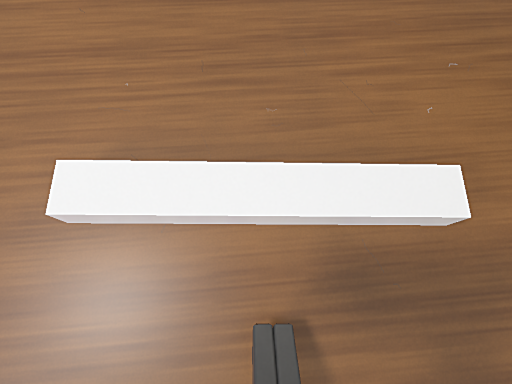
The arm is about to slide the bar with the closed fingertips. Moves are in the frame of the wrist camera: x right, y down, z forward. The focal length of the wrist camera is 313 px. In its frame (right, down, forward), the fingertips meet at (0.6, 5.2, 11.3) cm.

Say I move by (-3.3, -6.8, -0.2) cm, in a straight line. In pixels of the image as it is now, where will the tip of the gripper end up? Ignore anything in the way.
(177, 148)

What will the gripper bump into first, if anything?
Nothing

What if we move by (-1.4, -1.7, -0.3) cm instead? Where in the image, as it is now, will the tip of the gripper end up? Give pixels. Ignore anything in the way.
(233, 290)

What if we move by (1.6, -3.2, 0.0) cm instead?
(314, 247)
